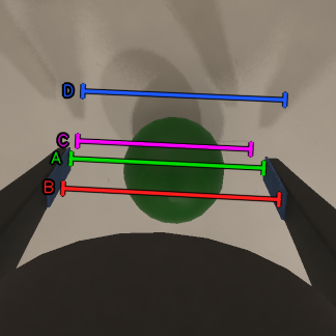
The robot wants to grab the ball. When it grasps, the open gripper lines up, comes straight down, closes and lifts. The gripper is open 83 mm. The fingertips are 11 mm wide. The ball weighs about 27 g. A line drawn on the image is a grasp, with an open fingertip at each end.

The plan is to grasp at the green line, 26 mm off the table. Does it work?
Yes
